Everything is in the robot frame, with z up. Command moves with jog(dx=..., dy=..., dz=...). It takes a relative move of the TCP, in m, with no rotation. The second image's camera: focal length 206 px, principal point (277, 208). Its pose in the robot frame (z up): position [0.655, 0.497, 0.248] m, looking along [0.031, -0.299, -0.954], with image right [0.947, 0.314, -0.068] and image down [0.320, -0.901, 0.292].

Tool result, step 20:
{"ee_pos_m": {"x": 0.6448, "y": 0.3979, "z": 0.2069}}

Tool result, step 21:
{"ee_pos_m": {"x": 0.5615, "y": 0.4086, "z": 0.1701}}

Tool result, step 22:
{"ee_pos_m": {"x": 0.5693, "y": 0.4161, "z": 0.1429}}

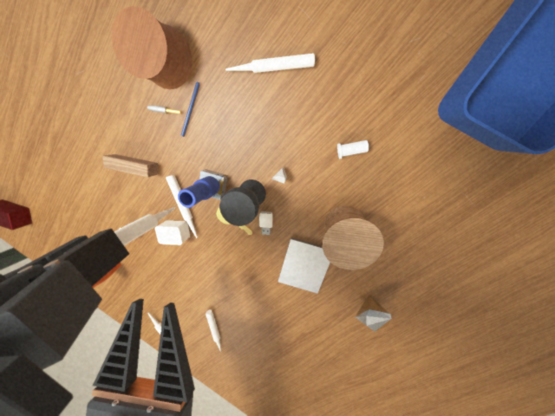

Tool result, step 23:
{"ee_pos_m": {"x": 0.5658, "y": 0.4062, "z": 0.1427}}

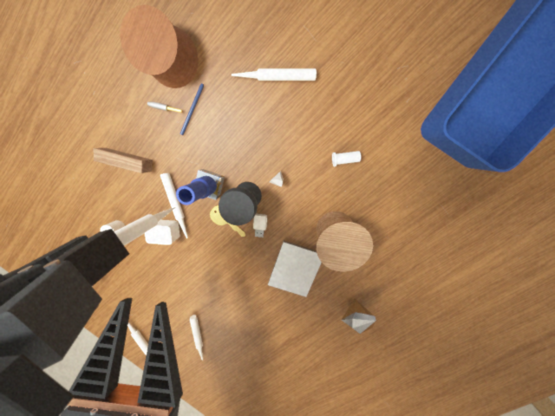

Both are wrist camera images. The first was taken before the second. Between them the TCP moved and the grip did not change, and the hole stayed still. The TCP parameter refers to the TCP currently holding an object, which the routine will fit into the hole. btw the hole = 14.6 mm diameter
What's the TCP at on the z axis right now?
0.1427
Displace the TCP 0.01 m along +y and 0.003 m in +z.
jog(dx=0.0000, dy=0.0100, dz=0.0030)
